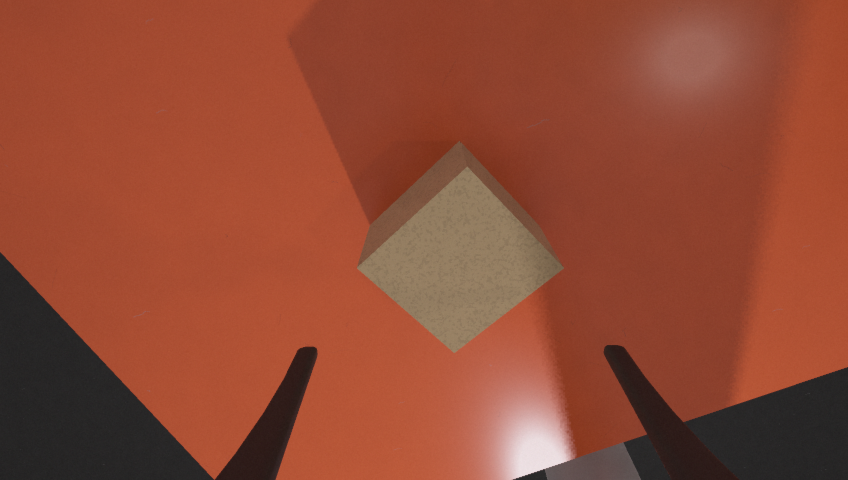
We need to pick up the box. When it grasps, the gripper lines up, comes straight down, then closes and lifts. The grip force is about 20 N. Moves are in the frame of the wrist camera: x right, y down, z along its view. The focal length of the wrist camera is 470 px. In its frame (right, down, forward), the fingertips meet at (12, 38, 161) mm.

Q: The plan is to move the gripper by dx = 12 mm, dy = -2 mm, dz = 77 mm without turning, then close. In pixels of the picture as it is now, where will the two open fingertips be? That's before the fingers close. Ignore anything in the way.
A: (374, 311) and (568, 309)

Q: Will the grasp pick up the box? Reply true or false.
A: false

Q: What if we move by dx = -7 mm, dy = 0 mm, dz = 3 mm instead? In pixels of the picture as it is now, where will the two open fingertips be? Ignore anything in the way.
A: (298, 350) and (579, 348)

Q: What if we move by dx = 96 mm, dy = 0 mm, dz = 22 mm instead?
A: (575, 338) and (829, 337)
